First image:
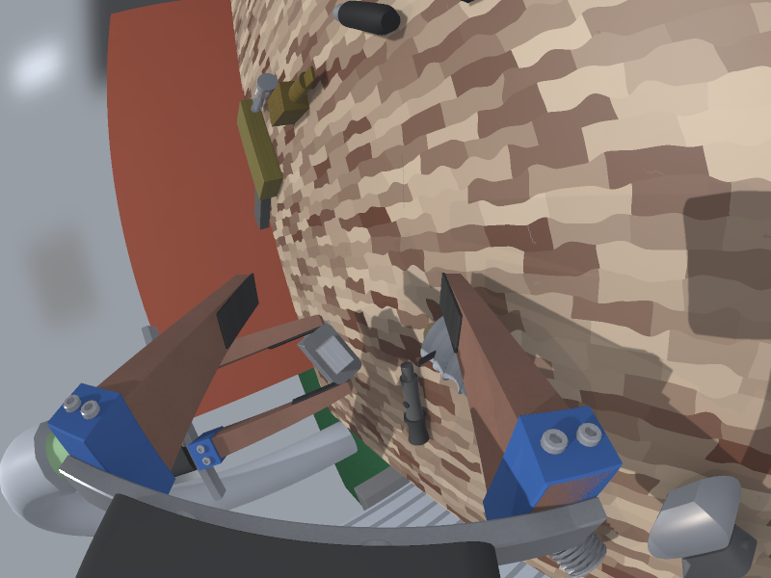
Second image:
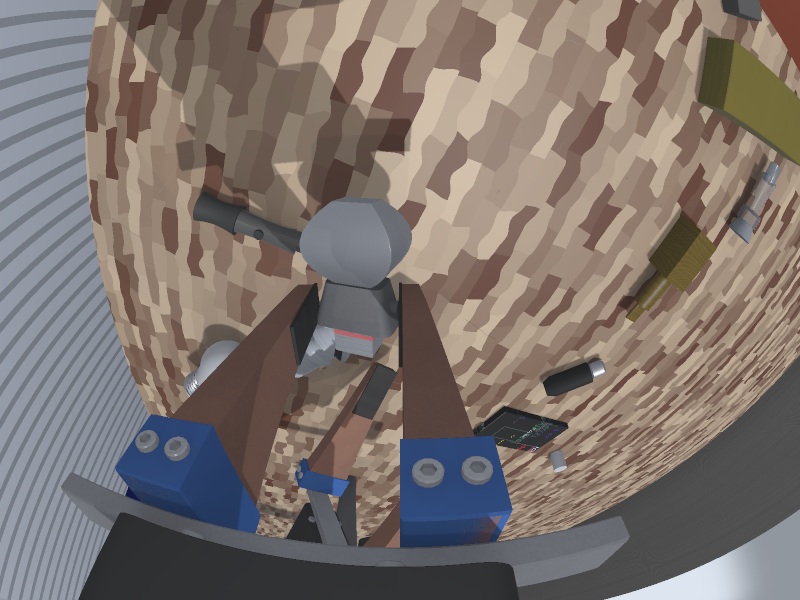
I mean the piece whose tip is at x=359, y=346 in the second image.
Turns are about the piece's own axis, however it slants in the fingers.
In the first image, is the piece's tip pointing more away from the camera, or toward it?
toward

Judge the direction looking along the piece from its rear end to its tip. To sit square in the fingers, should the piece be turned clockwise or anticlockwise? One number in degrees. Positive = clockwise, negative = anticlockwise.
-17
